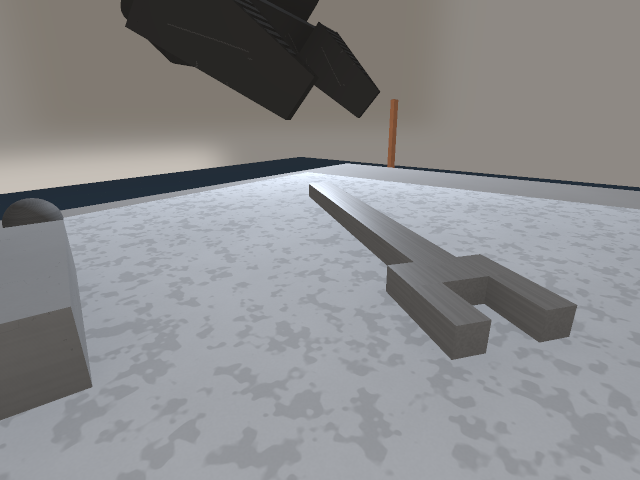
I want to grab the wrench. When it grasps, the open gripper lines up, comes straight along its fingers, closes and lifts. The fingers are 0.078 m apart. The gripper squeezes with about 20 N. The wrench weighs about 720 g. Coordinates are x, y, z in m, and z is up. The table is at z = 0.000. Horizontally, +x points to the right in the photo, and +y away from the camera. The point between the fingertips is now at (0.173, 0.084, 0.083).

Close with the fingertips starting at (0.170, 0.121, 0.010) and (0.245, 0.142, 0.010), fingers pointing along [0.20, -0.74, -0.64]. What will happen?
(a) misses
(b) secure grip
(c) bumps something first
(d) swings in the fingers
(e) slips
b
